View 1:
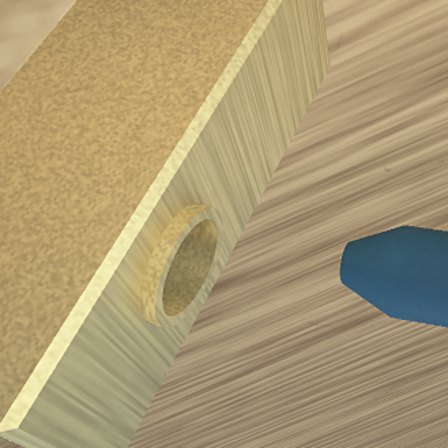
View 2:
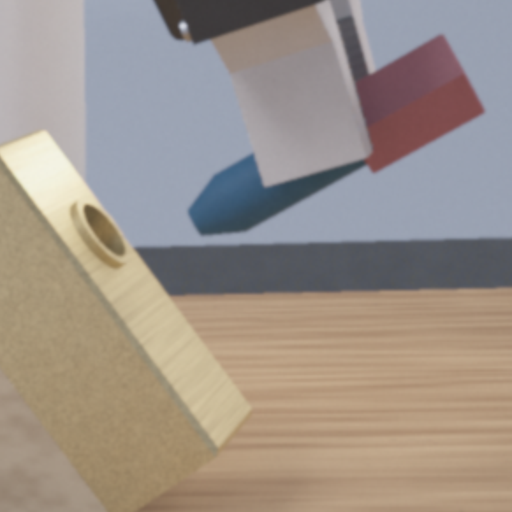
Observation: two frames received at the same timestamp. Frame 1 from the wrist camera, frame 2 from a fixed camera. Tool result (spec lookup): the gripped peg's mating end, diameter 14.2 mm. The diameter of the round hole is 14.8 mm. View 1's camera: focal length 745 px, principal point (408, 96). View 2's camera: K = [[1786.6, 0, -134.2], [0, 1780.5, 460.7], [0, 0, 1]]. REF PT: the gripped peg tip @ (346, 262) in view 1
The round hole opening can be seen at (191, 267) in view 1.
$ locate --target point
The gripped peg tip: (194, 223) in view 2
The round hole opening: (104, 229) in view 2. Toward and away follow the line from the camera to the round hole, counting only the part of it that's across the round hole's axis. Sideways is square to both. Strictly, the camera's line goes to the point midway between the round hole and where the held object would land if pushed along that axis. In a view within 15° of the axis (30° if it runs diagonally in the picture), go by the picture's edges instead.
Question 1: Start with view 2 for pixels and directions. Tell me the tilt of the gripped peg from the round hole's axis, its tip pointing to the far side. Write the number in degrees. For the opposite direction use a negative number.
-8.3

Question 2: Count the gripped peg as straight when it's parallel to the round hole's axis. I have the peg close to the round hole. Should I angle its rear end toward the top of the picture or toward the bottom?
Top

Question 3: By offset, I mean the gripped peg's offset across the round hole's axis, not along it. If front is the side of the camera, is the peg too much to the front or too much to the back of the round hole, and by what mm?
Too much to the front, 7 mm.

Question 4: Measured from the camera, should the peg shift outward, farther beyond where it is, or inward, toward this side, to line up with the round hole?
Outward

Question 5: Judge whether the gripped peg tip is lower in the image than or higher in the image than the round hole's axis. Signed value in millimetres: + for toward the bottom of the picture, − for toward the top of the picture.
11

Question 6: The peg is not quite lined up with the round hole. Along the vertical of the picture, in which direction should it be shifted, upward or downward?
Upward

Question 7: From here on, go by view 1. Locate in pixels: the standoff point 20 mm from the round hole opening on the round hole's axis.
(316, 313)

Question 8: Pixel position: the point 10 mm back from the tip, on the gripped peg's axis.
(408, 272)

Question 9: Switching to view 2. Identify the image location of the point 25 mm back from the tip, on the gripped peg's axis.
(299, 164)

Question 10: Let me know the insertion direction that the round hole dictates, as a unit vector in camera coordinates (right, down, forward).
[-0.70, 0.52, 0.49]

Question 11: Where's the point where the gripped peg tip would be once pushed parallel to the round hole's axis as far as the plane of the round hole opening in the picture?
(124, 275)

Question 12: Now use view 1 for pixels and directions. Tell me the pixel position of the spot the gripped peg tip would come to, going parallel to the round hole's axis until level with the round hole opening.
(235, 223)

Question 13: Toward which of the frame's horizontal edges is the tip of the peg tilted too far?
Toward the bottom edge

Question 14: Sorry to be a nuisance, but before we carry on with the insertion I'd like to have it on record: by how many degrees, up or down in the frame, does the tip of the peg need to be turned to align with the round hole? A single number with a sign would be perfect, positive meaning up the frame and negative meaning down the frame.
+9.7°
